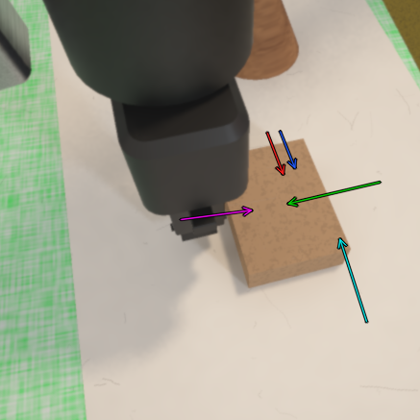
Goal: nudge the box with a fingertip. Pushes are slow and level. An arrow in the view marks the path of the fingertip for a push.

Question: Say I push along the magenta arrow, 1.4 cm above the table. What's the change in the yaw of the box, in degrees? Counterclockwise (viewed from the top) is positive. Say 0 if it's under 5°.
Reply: 0

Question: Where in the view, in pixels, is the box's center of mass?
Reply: (277, 210)

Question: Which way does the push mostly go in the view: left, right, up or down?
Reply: right

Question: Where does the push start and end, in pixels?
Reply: From (180, 219) to (251, 210)
